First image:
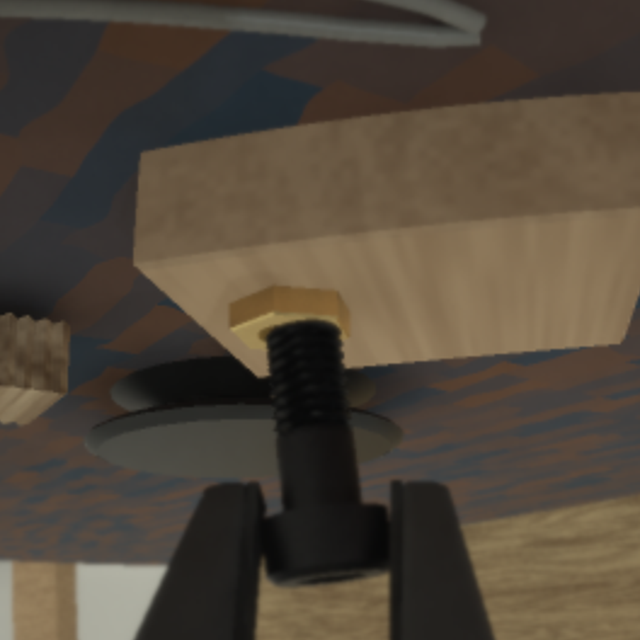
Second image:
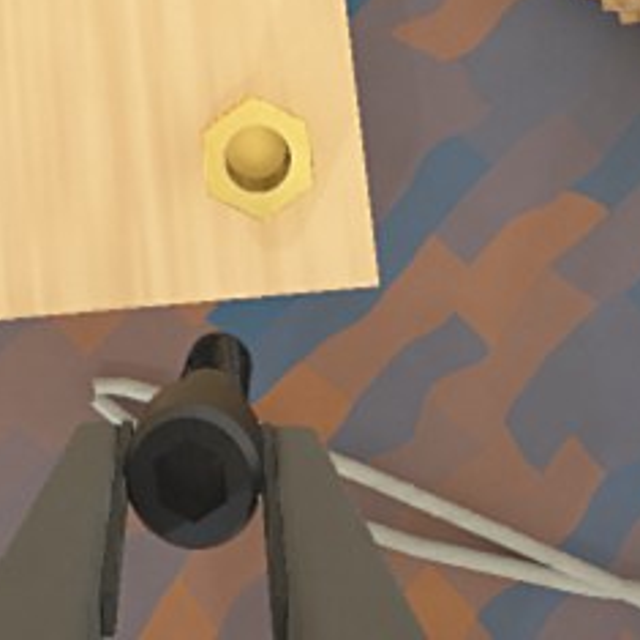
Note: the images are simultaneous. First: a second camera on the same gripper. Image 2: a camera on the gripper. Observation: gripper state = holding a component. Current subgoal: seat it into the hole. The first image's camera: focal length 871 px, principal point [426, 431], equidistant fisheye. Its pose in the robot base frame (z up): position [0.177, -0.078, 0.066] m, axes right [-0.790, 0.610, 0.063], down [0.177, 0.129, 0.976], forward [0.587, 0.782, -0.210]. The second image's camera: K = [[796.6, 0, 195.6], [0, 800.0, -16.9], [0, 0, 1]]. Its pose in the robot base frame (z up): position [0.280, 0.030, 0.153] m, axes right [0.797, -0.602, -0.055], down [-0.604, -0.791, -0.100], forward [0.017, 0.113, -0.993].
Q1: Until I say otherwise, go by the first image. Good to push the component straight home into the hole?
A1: No. Swing the component's rear end 4° to the left and 3° away from the viewer, pivoting on its leading end. Shift the component 1.7 mm to the left and 29.1 mm away from the viewer. Then guide it straight in.
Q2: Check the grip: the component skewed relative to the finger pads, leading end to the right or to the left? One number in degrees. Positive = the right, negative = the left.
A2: -7
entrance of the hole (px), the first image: [291, 334]
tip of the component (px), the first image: [303, 333]
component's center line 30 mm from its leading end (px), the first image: [330, 569]
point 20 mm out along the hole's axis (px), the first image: [294, 456]
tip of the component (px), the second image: [220, 363]
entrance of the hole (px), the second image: [257, 158]
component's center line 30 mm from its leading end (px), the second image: [191, 475]
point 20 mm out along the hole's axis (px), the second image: [260, 175]
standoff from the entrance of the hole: 9.8 mm
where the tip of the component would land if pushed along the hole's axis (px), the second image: [221, 340]
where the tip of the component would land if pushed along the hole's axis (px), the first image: [301, 262]
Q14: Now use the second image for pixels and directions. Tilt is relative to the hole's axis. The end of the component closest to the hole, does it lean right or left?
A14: It leans right.
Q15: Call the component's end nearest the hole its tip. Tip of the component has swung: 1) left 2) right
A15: 2
